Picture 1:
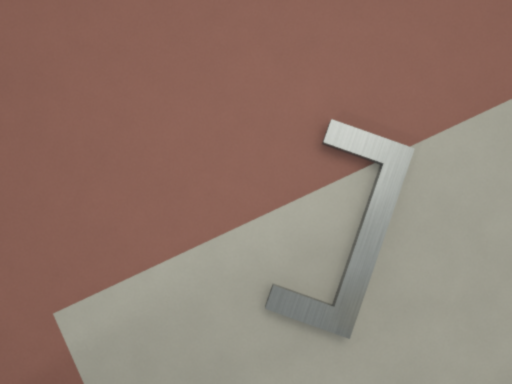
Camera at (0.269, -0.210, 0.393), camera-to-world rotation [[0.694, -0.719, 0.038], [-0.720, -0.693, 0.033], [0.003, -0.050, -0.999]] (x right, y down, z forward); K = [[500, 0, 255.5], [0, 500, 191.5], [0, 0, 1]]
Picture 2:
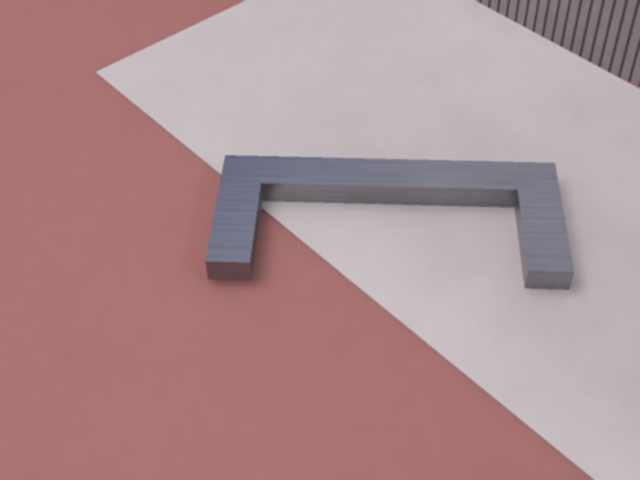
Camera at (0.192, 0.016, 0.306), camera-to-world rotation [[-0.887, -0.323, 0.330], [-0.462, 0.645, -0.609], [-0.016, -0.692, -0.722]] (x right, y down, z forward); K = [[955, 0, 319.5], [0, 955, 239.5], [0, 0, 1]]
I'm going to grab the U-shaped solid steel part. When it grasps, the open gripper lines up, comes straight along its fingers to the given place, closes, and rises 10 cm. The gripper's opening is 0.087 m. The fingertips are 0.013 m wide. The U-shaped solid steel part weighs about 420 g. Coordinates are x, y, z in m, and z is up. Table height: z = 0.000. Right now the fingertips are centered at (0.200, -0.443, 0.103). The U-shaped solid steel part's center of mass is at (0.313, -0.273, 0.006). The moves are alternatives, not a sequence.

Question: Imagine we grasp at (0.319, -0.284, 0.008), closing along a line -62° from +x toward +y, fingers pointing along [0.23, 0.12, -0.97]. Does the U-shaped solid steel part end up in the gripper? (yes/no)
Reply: yes

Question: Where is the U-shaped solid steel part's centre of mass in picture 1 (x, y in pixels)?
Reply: (353, 232)

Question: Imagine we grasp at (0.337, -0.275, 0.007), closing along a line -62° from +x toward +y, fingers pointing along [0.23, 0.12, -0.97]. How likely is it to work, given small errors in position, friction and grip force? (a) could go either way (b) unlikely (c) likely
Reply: c

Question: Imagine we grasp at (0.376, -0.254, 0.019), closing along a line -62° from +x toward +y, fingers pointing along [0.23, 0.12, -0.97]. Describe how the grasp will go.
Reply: The fingers miss it, and close on air.

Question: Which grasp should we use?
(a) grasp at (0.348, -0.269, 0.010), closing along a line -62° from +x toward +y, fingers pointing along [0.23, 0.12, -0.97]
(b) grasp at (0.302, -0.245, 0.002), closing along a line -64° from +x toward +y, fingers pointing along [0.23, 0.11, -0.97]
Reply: (a)

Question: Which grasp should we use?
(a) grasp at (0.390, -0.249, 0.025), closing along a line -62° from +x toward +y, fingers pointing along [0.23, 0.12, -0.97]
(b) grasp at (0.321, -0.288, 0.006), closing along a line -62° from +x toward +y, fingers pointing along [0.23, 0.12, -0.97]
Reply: (b)

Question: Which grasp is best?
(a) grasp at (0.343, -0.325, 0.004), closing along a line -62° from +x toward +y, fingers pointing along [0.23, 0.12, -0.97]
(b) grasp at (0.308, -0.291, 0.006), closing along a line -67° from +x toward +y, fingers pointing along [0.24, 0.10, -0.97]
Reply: (b)

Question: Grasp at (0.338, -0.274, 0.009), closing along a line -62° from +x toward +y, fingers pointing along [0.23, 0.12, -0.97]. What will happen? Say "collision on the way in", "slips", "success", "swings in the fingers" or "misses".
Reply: success
